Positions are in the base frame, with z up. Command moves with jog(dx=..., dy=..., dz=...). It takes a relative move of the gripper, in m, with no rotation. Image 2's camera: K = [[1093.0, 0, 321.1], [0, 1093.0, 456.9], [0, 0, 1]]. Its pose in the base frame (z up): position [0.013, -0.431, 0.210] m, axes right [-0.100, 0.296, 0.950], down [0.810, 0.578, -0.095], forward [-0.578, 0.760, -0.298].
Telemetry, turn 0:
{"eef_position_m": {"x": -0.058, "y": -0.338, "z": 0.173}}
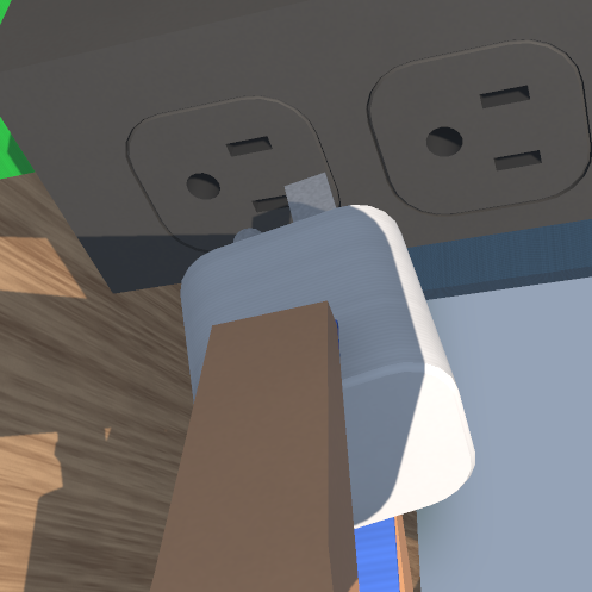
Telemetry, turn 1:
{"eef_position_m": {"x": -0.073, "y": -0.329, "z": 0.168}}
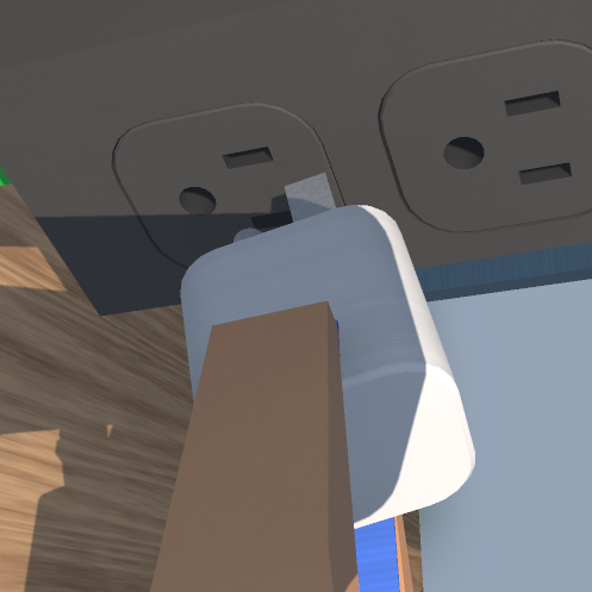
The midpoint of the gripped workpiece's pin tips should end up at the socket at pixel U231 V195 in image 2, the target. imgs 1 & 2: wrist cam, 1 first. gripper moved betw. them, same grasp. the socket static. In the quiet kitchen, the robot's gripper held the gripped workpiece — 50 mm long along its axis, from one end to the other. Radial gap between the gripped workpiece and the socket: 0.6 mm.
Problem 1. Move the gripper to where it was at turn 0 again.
jog(dx=0.015, dy=-0.009, dz=0.005)
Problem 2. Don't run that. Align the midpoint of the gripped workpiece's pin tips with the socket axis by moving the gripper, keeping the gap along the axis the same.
jog(dx=0.000, dy=-0.001, dz=-0.010)
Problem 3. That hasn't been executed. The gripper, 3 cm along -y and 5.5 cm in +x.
jog(dx=0.055, dy=-0.030, dz=0.000)
